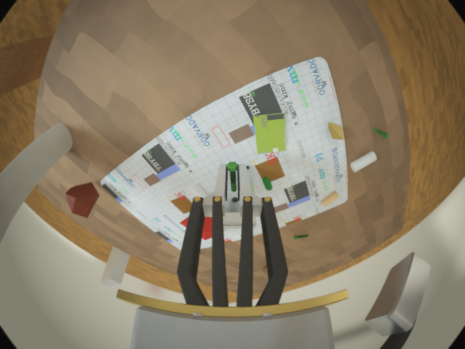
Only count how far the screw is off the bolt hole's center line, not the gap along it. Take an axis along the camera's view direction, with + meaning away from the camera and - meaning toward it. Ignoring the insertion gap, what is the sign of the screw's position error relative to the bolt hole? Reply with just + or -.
+
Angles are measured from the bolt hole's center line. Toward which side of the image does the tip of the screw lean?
Right
